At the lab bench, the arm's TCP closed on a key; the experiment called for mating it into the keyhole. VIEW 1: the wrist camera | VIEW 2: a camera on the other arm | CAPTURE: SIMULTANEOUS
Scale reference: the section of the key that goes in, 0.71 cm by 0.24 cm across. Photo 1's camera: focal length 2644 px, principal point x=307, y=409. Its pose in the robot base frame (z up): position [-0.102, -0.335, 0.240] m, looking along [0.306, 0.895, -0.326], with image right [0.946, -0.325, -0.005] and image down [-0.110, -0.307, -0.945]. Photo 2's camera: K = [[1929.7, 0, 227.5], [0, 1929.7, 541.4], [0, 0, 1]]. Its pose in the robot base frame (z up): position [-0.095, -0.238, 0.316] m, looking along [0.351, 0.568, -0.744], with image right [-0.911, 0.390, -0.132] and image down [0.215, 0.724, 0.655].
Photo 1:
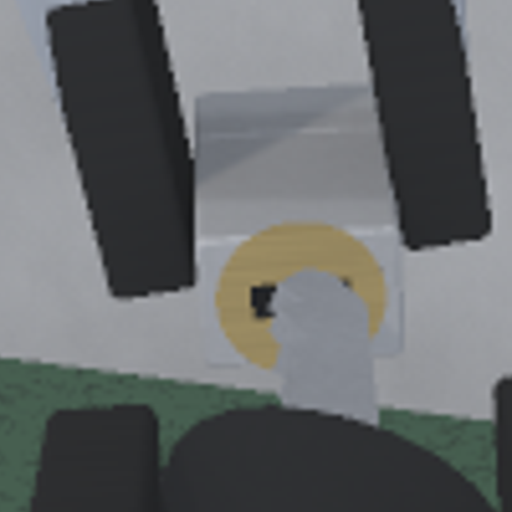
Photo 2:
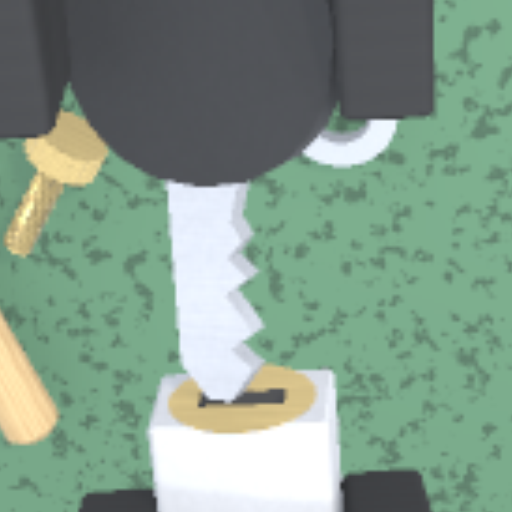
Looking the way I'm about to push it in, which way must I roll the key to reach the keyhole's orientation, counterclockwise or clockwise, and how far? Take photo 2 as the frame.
Counterclockwise, 20°.
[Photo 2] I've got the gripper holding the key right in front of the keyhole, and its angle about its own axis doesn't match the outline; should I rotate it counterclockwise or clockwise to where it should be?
Rotate it 20° counterclockwise.
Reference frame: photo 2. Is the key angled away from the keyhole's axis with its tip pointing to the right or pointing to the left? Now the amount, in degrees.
left, 2°
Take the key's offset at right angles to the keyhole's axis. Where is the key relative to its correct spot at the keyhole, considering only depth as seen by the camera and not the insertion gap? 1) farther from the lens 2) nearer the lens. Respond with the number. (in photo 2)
2
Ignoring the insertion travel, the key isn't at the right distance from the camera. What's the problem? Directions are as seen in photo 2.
It's too close to the camera.
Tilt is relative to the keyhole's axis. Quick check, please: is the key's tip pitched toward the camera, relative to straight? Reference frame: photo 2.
Yes
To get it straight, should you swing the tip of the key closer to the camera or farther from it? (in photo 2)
farther
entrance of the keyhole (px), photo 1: x=301, y=299
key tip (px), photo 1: x=315, y=283
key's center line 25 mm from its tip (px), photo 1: x=330, y=488
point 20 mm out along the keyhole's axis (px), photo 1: x=312, y=424
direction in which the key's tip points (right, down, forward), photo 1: [-0.04, -0.60, 0.80]
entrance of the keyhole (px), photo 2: x=242, y=398
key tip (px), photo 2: x=226, y=396
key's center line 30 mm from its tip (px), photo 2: x=201, y=42
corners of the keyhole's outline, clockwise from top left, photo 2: x=201, y=392, x=286, y=388, x=284, y=404, x=197, y=407
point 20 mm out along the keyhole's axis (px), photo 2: x=221, y=181
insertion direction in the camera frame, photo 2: [0.09, 0.85, 0.52]
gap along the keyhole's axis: 1.2 mm
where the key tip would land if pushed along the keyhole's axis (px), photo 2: x=227, y=408
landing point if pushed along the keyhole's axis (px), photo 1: x=314, y=276
